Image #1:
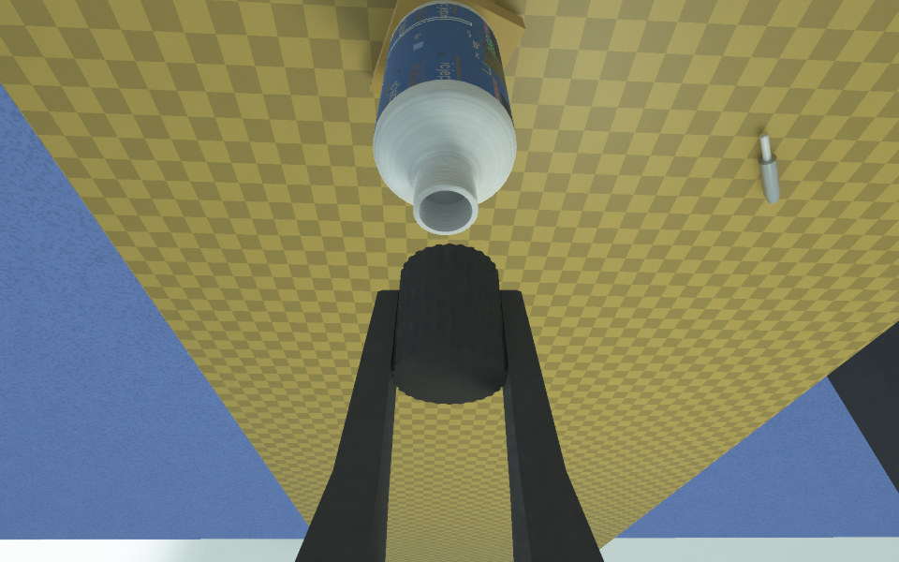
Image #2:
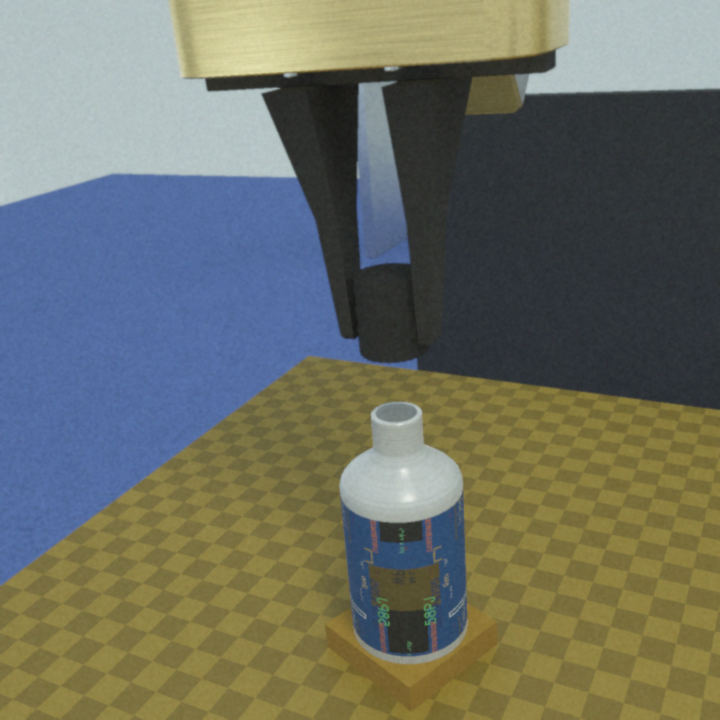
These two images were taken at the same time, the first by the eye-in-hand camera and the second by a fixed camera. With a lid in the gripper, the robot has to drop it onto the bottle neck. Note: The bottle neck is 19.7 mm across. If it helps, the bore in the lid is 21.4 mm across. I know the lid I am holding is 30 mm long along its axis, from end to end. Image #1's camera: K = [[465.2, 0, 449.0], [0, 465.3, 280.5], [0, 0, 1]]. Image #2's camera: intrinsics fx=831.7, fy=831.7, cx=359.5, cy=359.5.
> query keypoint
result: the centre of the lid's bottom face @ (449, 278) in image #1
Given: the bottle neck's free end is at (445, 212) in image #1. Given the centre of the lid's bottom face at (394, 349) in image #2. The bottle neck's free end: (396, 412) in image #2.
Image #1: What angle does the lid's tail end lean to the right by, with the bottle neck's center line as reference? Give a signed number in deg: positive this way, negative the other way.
-1
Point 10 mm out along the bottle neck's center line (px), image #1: (445, 234)
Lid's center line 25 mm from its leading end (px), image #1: (449, 360)
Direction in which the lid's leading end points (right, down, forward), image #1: [0.00, -0.76, 0.65]
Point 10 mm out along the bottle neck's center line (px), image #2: (394, 389)
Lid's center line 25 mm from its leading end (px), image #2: (388, 285)
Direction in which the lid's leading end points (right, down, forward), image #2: [0.09, 0.91, 0.40]
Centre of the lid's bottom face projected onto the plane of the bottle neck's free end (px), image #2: (398, 412)
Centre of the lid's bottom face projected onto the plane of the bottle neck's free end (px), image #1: (448, 212)
